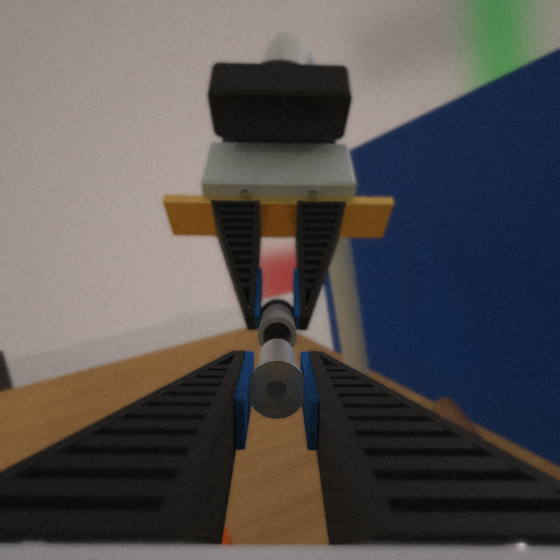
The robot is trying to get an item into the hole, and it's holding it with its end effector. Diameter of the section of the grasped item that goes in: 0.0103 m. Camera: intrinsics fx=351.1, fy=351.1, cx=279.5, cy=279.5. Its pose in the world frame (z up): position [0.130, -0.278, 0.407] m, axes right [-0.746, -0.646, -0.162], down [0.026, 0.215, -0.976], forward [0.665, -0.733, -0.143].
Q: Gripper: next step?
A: It's lined up and straight, so guide it straight in.
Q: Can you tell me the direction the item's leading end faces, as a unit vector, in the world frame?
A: [0.66, -0.75, -0.04]
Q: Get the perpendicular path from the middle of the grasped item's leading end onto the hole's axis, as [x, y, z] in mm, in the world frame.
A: [0.0, 0.0, 0.0]
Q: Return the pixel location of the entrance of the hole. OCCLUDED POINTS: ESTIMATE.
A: (277, 336)
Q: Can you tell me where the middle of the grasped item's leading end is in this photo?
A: (277, 355)
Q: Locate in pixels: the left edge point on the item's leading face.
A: (260, 355)
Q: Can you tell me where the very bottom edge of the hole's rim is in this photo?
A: (277, 350)
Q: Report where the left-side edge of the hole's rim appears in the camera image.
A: (262, 336)
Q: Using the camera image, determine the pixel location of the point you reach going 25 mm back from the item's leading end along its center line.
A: (276, 389)
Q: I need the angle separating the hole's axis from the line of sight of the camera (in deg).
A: 15°
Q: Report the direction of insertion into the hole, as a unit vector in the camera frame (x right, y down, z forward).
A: [-0.01, -0.10, 1.00]
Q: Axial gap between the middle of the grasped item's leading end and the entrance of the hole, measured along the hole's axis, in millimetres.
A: Unclear from nearly end-on: roughly 16 to 30 mm. A look from the side would settle it.
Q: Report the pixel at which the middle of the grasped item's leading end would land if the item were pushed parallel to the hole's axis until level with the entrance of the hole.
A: (277, 336)
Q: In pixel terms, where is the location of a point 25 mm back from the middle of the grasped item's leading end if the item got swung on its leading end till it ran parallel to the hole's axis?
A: (276, 388)
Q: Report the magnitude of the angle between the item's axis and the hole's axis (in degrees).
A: 0°
